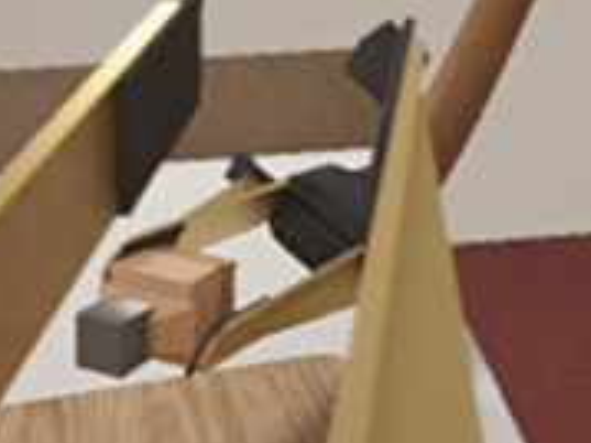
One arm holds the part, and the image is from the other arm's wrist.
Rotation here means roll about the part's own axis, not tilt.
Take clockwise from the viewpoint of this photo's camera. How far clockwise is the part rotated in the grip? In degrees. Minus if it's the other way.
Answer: -28
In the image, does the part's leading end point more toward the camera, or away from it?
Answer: Toward
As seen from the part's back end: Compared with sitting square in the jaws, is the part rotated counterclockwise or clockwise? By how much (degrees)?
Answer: Clockwise, 28°
